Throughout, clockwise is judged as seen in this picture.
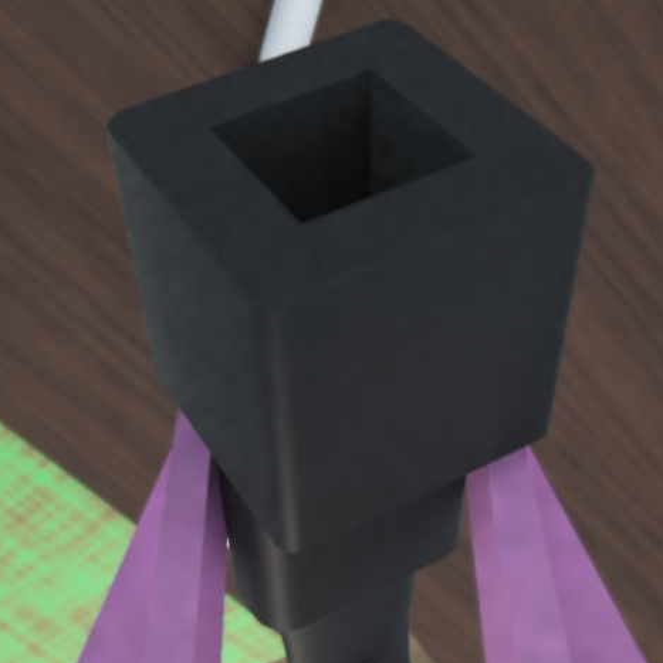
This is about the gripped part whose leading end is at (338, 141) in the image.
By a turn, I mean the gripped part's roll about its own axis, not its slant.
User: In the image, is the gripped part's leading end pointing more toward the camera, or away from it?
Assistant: toward
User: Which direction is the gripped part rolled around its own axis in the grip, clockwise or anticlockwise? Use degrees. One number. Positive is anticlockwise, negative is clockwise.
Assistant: 29.3
